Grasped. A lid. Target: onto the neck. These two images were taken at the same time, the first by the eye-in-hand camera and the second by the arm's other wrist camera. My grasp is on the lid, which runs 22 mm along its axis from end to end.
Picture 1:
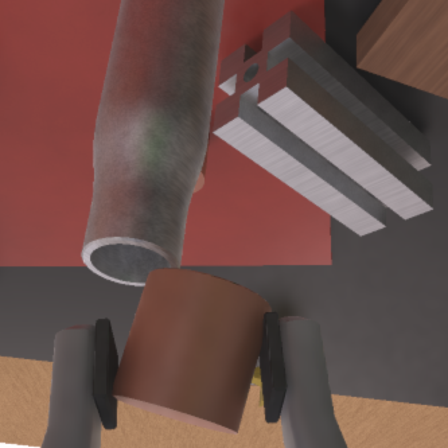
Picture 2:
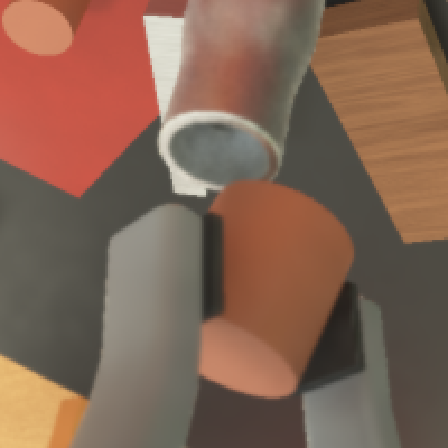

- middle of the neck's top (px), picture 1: (130, 264)
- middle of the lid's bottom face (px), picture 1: (209, 292)
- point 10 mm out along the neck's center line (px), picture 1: (122, 315)
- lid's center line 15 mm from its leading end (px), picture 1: (185, 374)
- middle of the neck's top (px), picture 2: (218, 155)
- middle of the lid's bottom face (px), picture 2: (284, 230)
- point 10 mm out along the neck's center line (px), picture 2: (204, 213)
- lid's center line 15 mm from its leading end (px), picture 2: (242, 311)
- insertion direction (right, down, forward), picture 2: [0.17, -0.83, 0.53]
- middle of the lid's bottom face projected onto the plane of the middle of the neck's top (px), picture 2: (288, 206)
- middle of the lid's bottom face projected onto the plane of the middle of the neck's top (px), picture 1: (211, 271)
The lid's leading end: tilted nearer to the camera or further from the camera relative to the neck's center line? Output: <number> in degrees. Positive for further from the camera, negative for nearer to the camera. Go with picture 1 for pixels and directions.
-11.1
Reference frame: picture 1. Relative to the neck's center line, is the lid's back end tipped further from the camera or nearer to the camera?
further
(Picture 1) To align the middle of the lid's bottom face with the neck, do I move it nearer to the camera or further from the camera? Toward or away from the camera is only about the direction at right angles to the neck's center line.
further
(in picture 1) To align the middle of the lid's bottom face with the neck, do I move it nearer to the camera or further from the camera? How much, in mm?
further, 1.7 mm
